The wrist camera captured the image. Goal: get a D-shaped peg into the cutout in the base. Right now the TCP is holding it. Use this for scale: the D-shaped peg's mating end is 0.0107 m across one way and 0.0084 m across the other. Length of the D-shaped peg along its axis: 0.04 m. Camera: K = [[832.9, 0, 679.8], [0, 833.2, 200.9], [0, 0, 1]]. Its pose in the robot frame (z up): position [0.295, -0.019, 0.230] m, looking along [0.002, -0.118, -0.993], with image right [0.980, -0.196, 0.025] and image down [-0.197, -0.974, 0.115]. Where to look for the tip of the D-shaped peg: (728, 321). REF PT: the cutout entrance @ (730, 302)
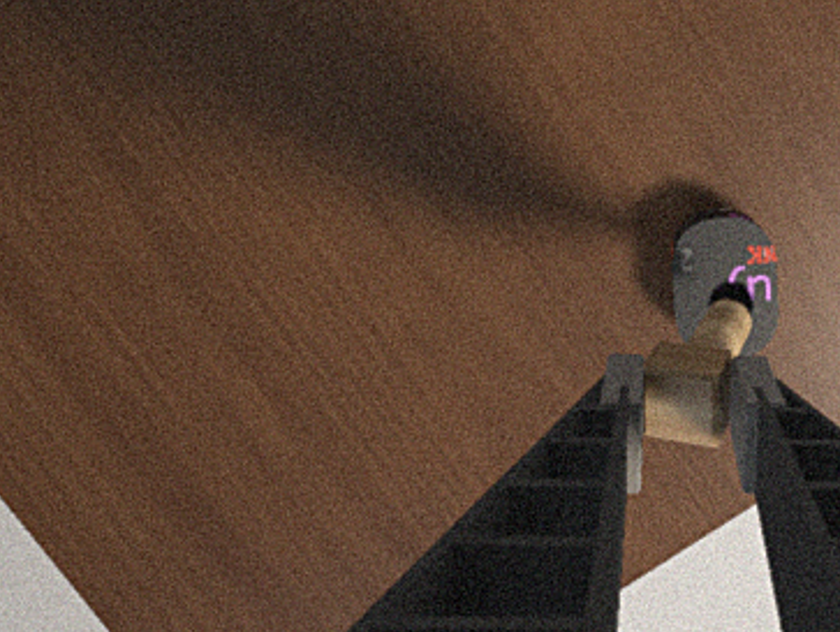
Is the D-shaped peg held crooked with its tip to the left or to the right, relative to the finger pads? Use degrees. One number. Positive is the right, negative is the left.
18

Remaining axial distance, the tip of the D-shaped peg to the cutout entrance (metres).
Hard to tell when looking along the axis: probably 0.0180 to 0.0410 m. A look from the side would help.

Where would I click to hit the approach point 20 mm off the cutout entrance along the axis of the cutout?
(738, 322)

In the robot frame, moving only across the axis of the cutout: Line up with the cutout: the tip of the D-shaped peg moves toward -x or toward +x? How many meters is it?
+x, 0.0023 m

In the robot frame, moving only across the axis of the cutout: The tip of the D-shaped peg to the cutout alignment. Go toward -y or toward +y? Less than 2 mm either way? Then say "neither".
neither

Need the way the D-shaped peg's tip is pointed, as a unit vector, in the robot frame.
[0.34, 0.11, -0.94]

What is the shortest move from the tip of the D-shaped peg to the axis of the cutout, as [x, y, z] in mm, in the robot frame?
[2.3, -1.3, 0.0]

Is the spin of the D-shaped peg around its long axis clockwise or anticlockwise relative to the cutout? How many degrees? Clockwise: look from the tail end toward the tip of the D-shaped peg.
clockwise, 5°

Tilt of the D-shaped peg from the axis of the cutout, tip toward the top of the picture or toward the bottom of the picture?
up

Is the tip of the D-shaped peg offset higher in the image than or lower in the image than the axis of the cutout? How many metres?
higher, 0.0008 m

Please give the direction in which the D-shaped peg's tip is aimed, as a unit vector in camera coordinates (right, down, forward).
[0.29, -0.28, 0.92]

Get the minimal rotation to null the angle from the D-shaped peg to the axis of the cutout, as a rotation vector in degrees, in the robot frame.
[-6, 20, 0]

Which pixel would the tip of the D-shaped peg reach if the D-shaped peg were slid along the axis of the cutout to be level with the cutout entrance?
(721, 299)

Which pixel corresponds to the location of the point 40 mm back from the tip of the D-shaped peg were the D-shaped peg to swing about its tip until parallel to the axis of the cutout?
(746, 377)

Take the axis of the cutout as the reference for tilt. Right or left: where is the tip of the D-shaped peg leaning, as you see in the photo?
right

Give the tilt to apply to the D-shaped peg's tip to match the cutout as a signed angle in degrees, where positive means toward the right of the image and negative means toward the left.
-18°

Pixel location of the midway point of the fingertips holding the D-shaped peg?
(687, 393)

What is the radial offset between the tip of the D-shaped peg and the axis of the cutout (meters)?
0.0026 m
